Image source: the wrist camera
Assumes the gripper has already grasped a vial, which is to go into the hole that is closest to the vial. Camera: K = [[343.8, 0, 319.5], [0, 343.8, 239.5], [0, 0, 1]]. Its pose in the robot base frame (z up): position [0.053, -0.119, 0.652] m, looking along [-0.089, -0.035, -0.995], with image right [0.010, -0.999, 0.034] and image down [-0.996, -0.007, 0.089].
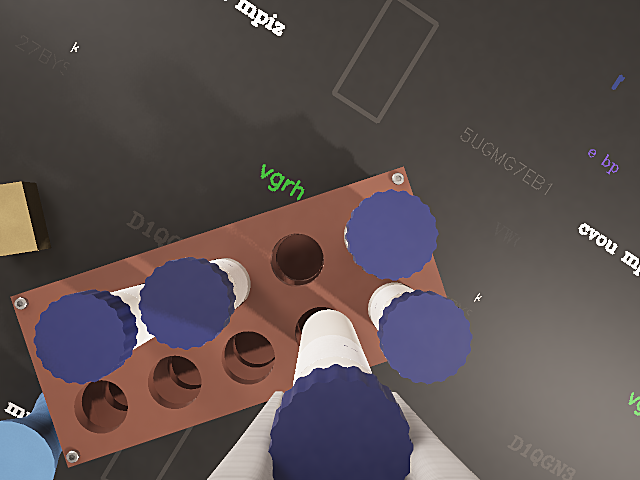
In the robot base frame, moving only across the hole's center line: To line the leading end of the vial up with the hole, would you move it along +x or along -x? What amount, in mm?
-x, 0.2 mm
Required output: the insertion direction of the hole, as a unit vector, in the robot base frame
[-0.08, -0.03, -1.00]
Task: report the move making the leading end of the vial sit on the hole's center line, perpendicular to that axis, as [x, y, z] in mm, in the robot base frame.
[-0.2, 3.6, -0.1]
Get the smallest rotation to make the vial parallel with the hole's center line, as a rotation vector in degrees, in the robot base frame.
[0, 0, 0]
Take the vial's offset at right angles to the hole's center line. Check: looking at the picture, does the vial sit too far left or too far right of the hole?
Too far right
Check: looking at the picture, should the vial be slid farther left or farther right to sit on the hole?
Farther left
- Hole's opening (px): [321, 333]
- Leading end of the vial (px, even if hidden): [328, 335]
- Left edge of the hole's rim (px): [294, 335]
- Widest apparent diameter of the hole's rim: 53 px
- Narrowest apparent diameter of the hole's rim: 53 px
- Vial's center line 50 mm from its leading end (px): [332, 370]
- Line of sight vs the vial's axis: 16°
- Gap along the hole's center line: 4.9 mm
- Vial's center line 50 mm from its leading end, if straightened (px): [332, 371]
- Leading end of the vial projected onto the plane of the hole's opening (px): [328, 333]
